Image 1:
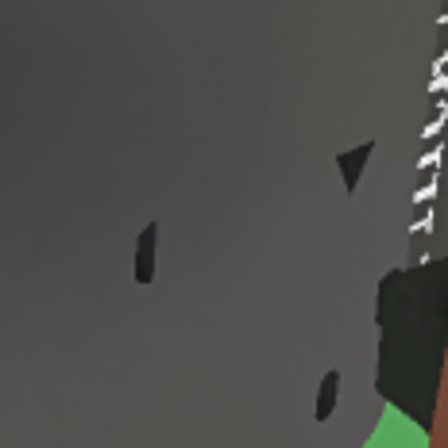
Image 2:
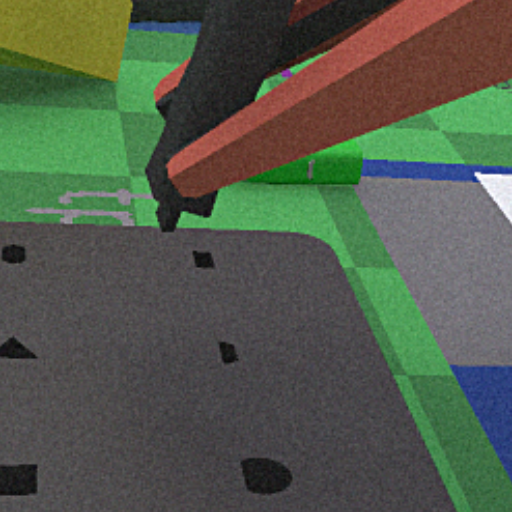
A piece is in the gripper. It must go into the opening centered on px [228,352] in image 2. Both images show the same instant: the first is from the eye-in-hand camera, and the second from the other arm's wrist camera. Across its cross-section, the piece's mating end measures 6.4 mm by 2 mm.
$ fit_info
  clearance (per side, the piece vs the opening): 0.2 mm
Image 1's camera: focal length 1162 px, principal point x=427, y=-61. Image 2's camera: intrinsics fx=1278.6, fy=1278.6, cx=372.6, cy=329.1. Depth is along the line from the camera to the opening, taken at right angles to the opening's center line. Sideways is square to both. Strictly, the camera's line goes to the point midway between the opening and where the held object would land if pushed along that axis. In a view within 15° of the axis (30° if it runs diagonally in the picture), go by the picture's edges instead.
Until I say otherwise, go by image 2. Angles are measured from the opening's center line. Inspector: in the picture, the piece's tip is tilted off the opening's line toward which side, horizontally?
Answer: Left
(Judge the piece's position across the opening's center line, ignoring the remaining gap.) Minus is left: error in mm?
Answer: -10.8 mm
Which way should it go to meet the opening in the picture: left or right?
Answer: Right
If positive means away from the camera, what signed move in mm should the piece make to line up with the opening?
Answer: +2.0 mm
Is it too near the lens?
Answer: Yes
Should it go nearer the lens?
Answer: No
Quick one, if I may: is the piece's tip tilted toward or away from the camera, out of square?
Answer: Toward
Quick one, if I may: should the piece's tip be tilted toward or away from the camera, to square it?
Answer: Away
